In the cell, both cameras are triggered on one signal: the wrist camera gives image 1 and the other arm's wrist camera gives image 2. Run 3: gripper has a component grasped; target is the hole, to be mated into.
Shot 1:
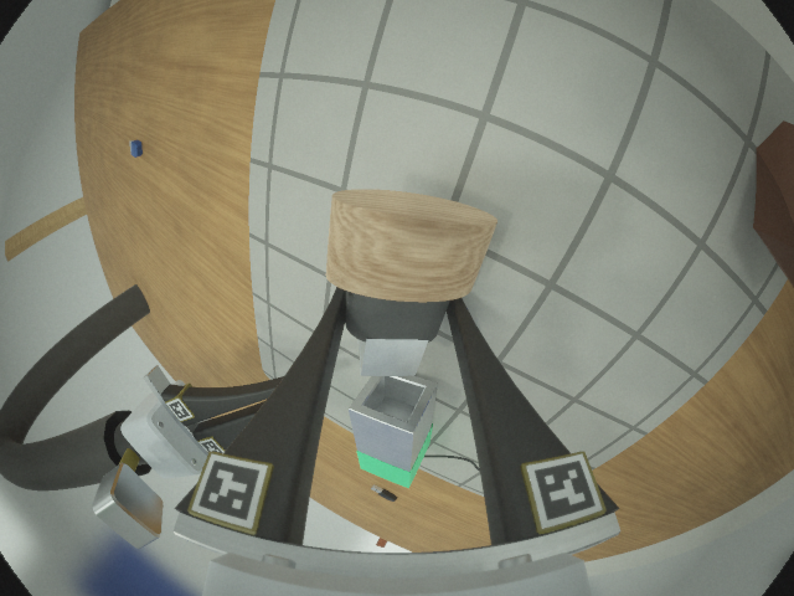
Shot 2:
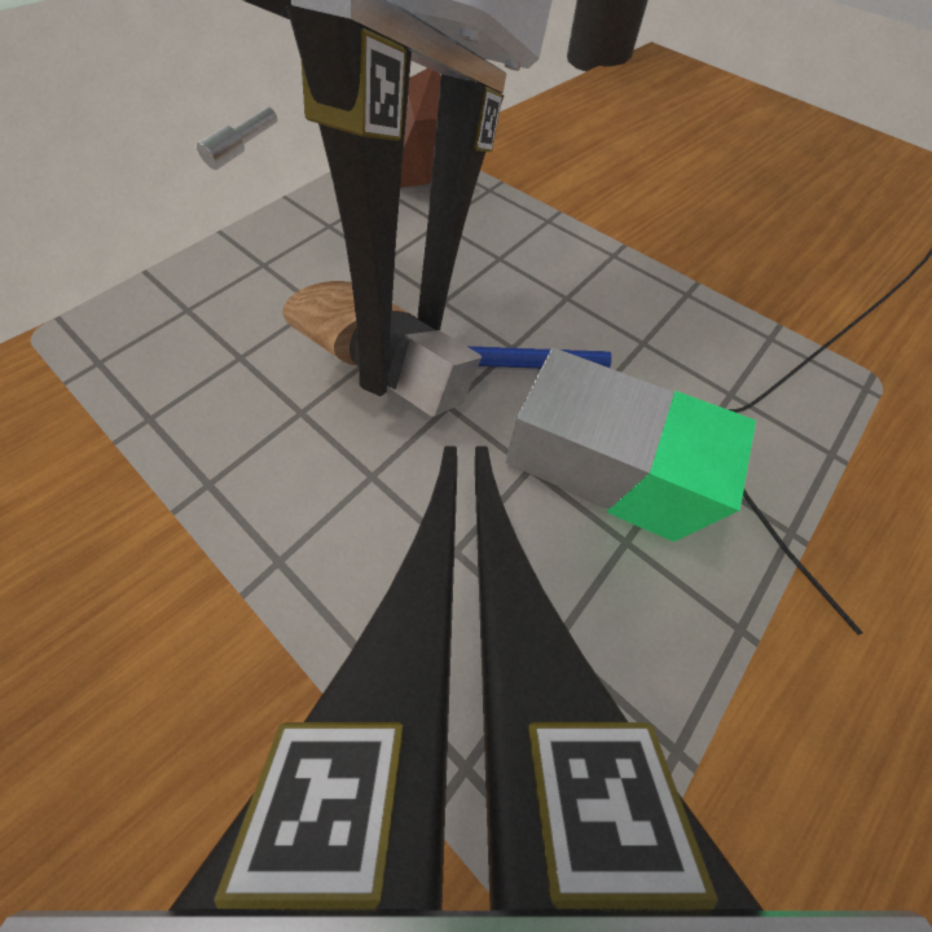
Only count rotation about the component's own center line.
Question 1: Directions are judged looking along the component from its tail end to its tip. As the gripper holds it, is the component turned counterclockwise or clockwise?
counterclockwise

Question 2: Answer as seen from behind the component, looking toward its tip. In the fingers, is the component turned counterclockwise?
yes
